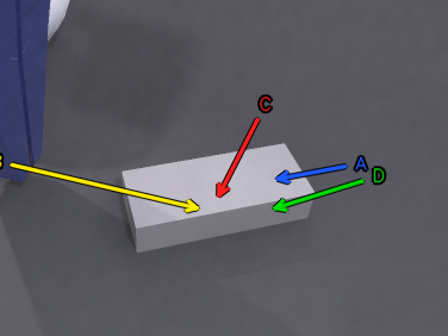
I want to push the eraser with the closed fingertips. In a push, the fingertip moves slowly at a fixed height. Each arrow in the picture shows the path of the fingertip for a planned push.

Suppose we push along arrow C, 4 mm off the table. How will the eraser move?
It slides, and turns clockwise by about 30° (seen from above).
